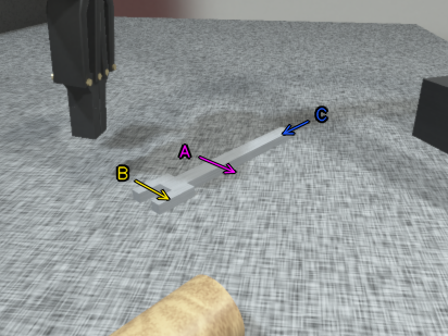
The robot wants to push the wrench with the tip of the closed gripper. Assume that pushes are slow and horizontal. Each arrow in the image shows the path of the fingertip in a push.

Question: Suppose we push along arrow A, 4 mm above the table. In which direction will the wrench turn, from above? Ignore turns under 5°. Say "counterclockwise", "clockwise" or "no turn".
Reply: counterclockwise
